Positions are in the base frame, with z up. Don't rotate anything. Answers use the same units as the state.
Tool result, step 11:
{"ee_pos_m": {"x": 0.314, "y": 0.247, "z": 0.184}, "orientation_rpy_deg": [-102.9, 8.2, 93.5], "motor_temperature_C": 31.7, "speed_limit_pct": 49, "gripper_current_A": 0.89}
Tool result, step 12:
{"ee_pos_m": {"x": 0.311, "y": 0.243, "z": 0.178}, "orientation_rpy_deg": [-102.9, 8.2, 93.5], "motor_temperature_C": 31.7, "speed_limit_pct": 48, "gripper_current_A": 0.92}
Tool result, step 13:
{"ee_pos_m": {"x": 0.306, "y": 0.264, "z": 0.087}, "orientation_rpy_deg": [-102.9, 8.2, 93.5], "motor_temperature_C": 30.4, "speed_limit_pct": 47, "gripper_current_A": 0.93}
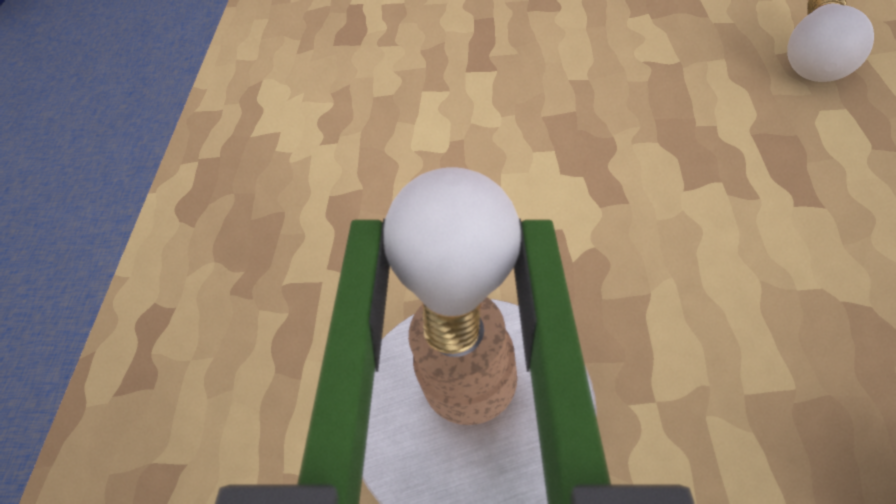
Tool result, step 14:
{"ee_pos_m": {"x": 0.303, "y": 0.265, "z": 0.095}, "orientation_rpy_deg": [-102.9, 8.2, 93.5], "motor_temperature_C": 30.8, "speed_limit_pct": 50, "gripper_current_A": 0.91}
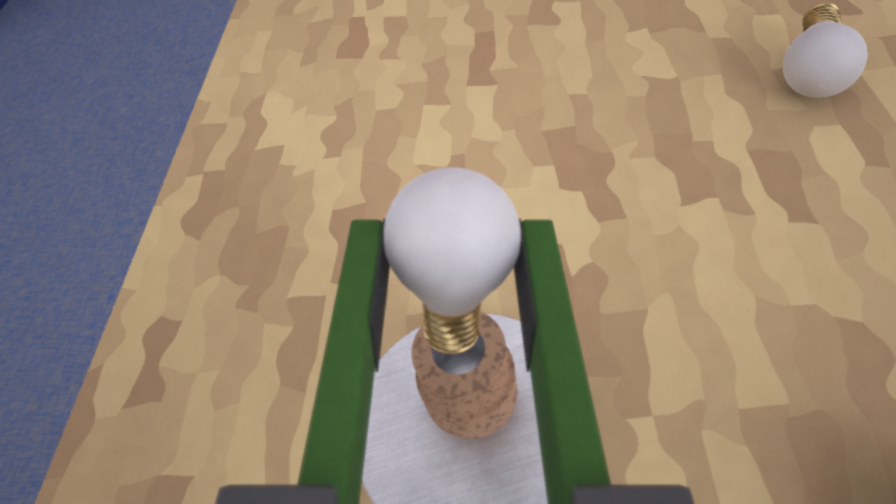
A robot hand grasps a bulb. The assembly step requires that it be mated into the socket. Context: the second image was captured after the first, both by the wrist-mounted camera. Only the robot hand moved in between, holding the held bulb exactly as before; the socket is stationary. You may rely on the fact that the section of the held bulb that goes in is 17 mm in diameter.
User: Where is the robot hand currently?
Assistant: {"x": 0.303, "y": 0.265, "z": 0.095}
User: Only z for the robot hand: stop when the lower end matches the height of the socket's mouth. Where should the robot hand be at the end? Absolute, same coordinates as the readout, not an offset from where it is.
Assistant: {"x": 0.303, "y": 0.265, "z": 0.079}
